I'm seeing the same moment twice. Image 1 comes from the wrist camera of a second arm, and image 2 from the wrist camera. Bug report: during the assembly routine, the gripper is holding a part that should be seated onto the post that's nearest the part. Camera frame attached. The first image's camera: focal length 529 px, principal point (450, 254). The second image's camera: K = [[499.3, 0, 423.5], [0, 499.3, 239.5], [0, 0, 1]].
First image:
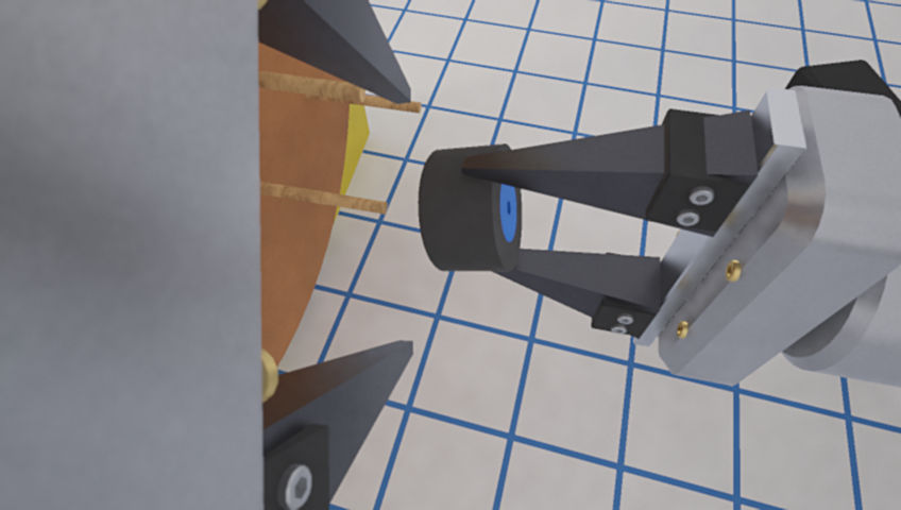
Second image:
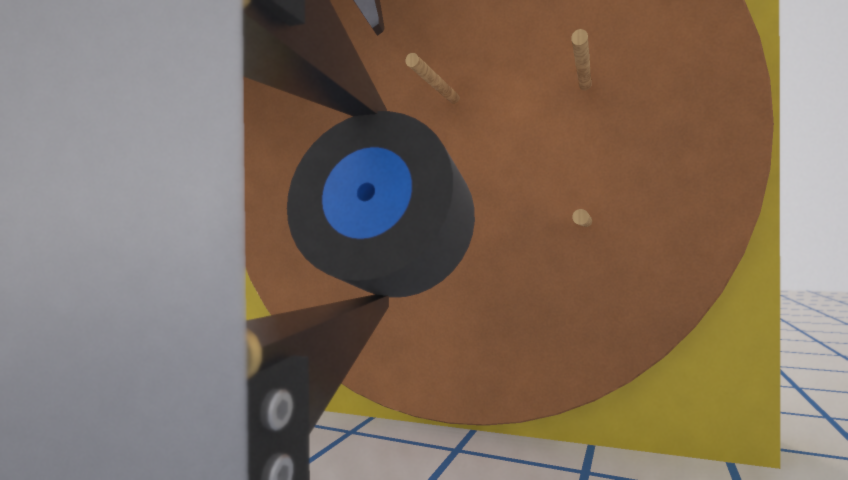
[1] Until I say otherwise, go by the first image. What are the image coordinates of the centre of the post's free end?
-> (385, 208)
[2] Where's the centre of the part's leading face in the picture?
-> (440, 210)
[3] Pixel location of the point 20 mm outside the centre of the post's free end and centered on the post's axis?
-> (450, 218)
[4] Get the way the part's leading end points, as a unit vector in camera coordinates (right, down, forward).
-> [-0.94, 0.01, 0.34]
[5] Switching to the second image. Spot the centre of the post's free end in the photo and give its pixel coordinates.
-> (413, 220)
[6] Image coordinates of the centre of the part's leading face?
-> (401, 223)
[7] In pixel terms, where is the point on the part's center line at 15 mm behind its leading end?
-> (377, 202)
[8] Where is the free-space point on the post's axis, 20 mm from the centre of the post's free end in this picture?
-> (383, 217)
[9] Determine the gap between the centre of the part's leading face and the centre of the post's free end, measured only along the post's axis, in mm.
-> 16
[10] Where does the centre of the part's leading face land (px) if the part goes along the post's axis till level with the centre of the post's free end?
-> (423, 224)
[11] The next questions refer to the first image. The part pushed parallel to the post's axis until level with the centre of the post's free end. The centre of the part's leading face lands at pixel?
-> (388, 202)
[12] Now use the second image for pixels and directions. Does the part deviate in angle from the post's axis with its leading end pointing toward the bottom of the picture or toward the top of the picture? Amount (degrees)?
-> 16 deg down
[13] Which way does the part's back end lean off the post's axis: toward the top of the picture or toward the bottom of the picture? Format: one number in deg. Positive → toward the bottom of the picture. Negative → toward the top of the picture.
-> -16
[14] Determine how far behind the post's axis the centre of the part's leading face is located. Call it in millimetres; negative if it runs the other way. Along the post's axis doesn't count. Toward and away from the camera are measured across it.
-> -3
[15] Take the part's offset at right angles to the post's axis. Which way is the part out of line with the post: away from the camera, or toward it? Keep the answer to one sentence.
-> It is out of line toward the camera.
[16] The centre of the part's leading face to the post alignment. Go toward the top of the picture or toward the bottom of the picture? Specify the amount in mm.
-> 1 mm up
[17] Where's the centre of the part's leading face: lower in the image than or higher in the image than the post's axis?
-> lower
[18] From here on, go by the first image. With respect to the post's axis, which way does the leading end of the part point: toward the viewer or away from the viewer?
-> away
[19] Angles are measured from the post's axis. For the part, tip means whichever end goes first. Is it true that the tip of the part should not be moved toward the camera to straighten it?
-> No
